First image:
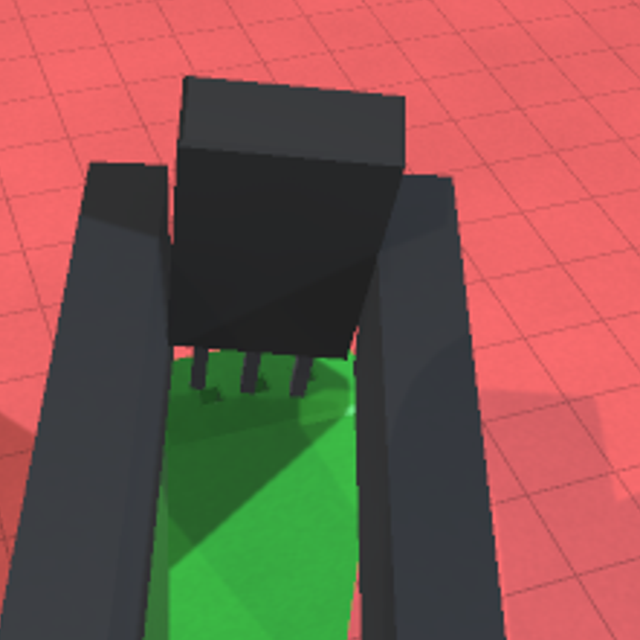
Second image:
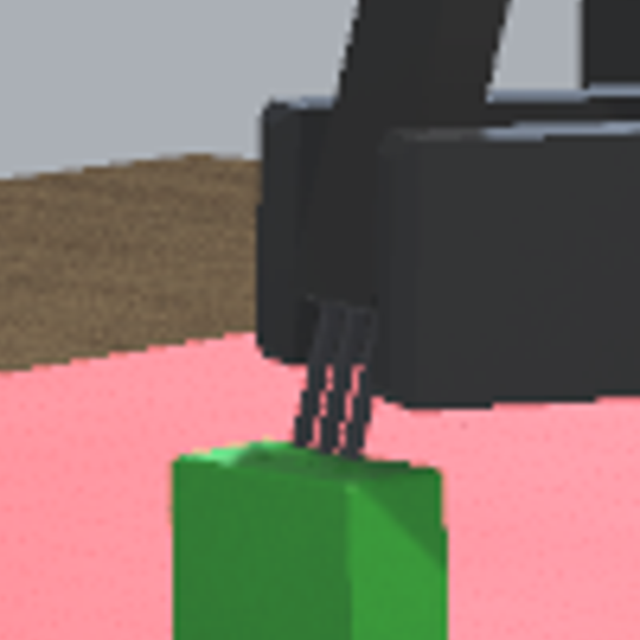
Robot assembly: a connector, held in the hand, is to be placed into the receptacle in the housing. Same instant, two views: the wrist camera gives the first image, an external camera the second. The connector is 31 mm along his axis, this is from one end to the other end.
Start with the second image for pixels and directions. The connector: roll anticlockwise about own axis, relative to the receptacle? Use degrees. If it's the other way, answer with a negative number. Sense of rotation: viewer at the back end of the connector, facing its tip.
-20

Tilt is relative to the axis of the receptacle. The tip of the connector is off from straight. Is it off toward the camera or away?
toward

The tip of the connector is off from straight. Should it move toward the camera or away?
away

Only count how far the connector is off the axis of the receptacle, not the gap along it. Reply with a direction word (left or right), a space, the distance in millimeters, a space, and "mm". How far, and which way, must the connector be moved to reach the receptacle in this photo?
left 1.1 mm

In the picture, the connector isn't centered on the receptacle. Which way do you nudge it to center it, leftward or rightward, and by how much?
Leftward, 1.1 mm

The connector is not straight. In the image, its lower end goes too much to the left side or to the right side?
left

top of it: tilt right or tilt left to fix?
left
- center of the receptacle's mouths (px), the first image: [257, 383]
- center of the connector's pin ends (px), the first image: [247, 386]
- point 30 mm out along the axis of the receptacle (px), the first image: [278, 12]
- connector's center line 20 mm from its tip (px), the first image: [273, 233]
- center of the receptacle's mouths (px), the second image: [307, 461]
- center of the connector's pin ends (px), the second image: [324, 453]
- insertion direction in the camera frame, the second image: [0.00, 0.97, 0.26]
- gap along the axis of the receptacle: 0.5 mm
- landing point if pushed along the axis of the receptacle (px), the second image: [324, 461]
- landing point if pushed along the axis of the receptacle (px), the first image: [247, 391]
